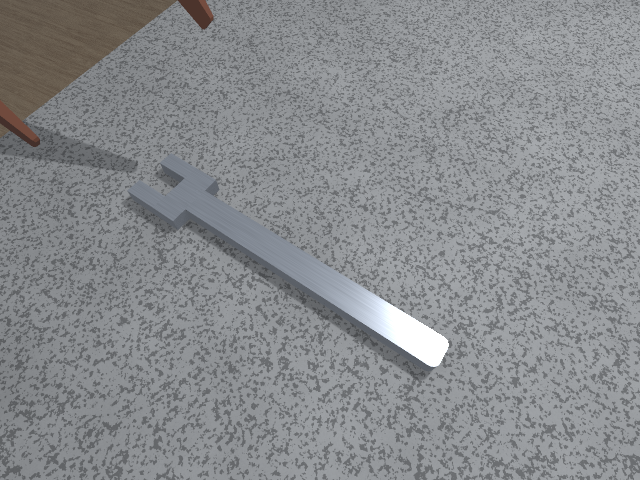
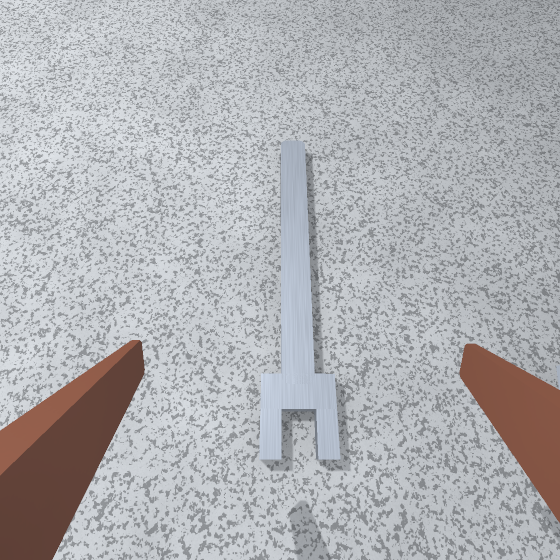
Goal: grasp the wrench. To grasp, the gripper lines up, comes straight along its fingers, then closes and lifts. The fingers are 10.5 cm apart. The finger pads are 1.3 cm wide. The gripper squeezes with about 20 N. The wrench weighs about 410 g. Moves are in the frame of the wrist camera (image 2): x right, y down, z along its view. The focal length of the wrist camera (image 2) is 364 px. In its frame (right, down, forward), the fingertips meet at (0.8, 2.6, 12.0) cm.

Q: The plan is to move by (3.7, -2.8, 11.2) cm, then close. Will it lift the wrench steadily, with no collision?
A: Yes.
